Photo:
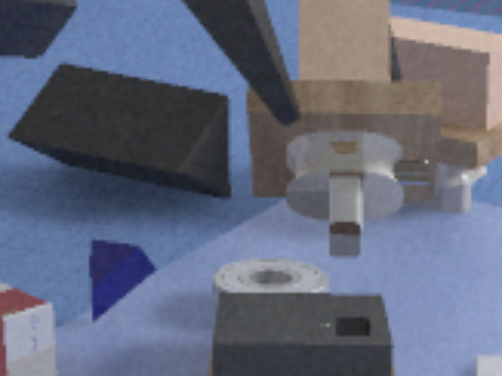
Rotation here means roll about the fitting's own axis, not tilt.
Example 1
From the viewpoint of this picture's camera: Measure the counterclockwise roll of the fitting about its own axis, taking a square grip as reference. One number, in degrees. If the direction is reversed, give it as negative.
-30

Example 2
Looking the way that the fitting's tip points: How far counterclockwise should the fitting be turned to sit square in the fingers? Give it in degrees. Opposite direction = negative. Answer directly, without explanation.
-30

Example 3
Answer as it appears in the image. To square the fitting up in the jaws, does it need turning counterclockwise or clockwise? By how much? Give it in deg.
Counterclockwise, 30°
